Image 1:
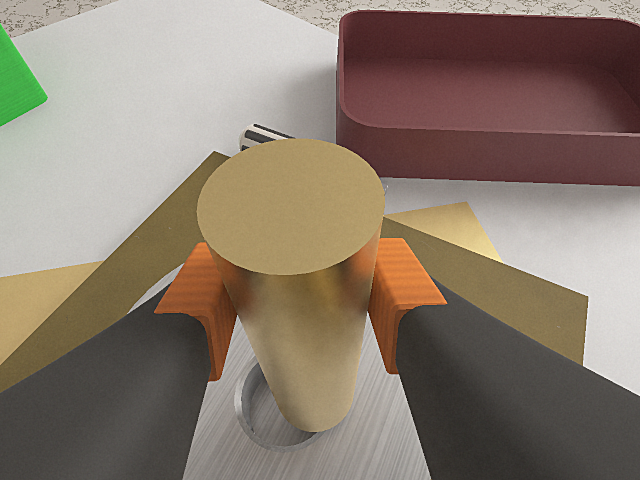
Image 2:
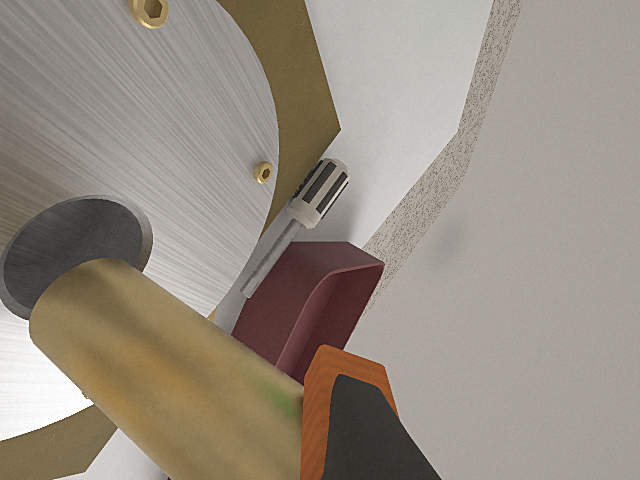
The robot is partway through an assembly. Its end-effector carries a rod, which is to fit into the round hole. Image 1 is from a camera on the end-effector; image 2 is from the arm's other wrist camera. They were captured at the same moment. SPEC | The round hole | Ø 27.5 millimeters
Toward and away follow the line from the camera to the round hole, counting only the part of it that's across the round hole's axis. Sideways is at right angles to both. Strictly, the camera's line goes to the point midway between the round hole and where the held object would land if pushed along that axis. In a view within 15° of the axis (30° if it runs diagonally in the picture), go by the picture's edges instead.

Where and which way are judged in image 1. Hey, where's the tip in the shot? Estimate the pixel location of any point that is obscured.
[314, 388]

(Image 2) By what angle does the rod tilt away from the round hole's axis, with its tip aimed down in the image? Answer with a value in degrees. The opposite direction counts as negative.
4

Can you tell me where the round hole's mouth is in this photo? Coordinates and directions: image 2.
[86, 261]

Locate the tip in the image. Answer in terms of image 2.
[90, 306]

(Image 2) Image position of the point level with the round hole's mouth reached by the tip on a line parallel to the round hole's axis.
[78, 294]

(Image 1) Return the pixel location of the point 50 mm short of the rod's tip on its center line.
[304, 308]

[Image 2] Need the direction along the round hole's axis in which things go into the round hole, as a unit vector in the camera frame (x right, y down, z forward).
[-0.78, -0.46, 0.41]

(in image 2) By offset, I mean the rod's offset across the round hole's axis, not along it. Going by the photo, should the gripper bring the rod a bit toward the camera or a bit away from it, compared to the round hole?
A bit toward the camera, 6.3 mm.

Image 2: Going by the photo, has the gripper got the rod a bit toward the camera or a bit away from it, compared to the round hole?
A bit away from the camera, 6.3 mm.

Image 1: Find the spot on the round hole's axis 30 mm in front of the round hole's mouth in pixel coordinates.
[279, 363]

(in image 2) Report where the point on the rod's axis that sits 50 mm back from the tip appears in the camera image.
[273, 457]

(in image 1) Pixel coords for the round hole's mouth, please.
[286, 393]

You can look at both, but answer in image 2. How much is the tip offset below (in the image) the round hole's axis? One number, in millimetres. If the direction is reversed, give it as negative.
5.6

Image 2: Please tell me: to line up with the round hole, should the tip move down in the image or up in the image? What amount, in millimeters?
Up, 5.6 mm

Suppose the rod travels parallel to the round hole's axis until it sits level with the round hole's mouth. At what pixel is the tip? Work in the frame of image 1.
[314, 392]

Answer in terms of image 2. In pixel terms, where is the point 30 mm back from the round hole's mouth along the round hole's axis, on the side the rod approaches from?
[175, 343]

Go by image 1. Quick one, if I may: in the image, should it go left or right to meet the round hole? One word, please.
left

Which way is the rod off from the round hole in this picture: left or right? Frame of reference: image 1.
right
